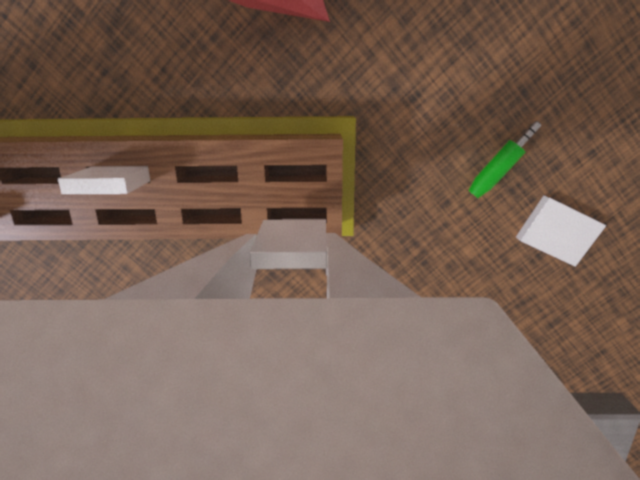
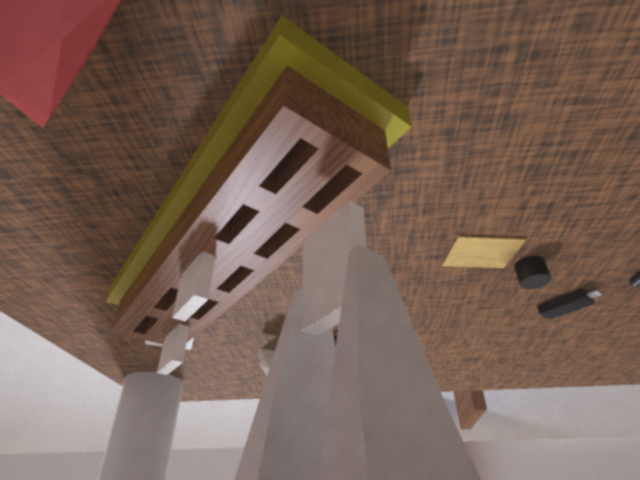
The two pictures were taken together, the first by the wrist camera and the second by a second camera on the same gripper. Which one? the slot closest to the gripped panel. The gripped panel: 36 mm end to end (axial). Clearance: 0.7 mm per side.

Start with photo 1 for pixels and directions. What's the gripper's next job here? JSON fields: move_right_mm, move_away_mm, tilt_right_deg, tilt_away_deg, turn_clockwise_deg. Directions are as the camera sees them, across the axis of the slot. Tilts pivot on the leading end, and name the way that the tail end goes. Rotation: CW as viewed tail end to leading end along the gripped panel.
{"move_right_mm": 0.0, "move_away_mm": 0.0, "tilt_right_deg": 0, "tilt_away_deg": 0, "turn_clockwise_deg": 0}
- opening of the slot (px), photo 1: [296, 215]
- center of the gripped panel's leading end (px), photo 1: [294, 226]
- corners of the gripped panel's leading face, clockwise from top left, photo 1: [263, 219], [325, 219], [325, 233], [264, 233]
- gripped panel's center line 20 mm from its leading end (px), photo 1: [291, 243]
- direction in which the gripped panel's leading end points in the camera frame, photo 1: [0.00, -0.37, 0.93]
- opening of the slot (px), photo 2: [330, 191]
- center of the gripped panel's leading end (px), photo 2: [331, 224]
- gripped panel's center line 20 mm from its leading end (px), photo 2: [333, 273]
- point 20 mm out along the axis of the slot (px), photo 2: [332, 234]
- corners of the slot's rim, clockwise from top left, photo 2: [301, 206], [346, 164], [362, 173], [317, 214]
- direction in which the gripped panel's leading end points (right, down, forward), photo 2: [-0.01, -0.82, 0.58]
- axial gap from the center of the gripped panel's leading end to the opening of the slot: 15.6 mm
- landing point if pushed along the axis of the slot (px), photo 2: [330, 191]
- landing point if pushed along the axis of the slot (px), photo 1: [297, 215]
